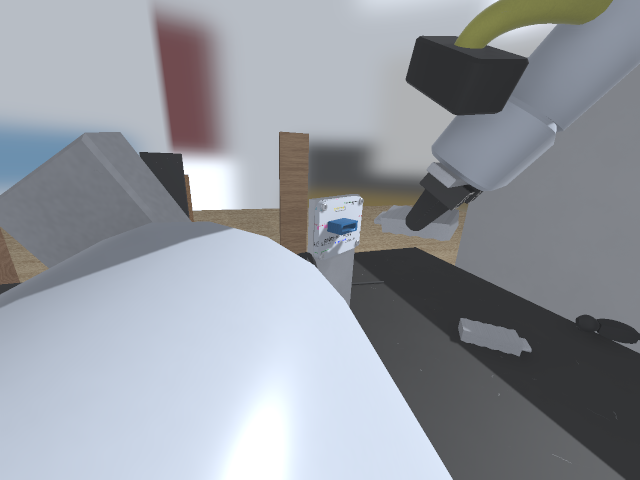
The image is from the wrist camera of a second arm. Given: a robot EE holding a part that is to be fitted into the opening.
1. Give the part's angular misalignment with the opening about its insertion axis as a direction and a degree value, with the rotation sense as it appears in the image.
anticlockwise 19 deg
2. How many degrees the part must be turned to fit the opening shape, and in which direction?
19° clockwise
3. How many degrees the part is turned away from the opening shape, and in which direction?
19° counterclockwise
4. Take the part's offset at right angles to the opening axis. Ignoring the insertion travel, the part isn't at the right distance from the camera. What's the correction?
Bring it closer to the camera.
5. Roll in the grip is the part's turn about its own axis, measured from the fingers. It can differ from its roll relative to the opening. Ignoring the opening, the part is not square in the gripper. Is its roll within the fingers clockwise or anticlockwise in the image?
Anticlockwise
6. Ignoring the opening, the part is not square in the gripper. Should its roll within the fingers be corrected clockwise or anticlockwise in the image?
Clockwise
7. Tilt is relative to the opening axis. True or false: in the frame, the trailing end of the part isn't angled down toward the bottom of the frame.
True
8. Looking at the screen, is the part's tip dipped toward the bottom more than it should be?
Yes
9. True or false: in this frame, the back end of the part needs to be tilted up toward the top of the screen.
False
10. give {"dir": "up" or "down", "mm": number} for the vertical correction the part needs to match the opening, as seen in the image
{"dir": "down", "mm": 16}
